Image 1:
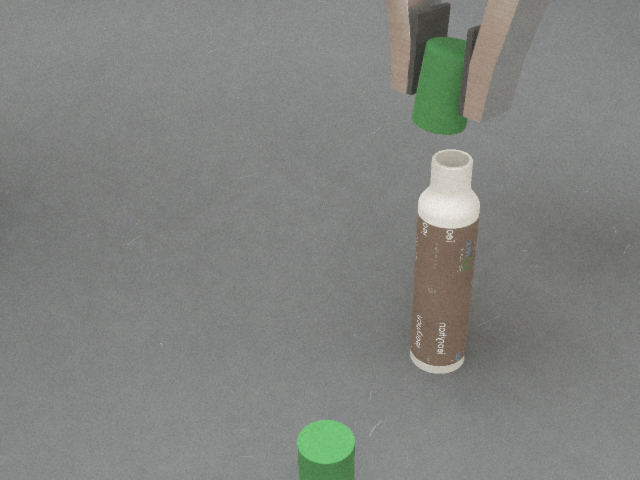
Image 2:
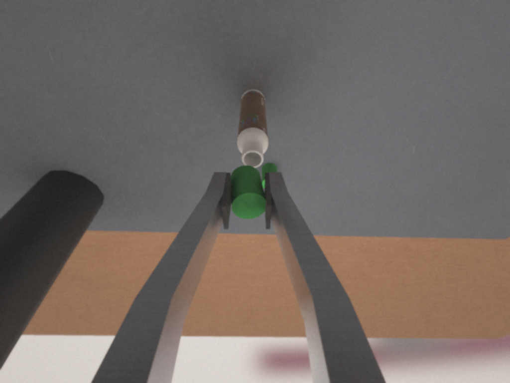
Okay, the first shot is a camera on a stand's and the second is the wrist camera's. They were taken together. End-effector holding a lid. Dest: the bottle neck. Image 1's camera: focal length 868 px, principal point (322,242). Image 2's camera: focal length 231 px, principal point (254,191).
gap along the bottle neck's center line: 13.7 mm
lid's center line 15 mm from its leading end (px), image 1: (447,80)
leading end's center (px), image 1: (438,121)
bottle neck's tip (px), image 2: (252,159)
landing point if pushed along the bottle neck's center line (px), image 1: (436,158)
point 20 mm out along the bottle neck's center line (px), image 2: (252,180)

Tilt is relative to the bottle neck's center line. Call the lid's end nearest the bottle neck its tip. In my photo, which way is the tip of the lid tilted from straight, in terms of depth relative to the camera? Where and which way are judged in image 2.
Away from the camera

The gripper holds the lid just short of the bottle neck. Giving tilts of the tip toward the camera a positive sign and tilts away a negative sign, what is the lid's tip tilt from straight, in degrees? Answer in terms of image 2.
-6°
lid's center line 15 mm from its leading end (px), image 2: (247,193)

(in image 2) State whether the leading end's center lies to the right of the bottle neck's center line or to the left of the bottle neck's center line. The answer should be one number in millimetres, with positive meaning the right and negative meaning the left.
-4.1

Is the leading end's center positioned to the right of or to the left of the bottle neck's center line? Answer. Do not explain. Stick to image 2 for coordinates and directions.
left

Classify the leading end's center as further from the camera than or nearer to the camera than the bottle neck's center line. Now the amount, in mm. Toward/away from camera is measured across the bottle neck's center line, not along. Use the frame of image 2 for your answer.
3.7 mm further

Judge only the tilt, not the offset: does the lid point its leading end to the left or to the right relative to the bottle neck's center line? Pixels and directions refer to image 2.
left

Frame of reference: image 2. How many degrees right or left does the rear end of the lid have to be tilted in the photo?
6° left.
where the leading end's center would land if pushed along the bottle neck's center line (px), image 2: (246,164)
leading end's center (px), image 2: (245,177)
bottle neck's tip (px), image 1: (452,158)
